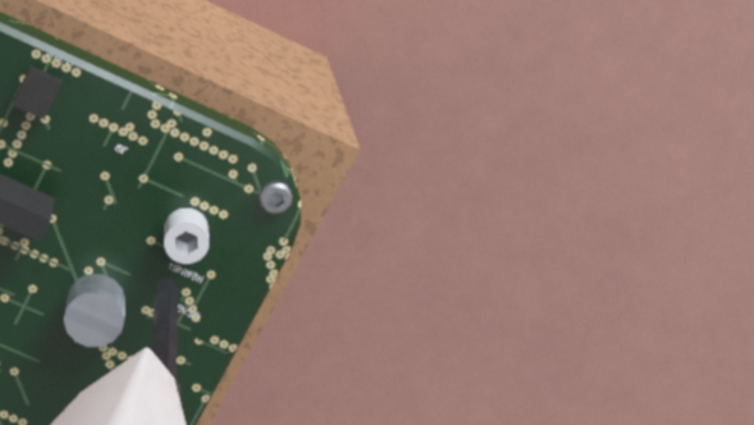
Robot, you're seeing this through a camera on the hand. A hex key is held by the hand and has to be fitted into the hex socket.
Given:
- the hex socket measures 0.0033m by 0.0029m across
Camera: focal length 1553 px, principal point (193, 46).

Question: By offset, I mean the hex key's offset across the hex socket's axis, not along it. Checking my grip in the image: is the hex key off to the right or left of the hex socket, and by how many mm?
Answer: Left, 2.7 mm
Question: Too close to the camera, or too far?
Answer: Too far.
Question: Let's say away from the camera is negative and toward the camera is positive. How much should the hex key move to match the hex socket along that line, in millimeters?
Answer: +5.4 mm
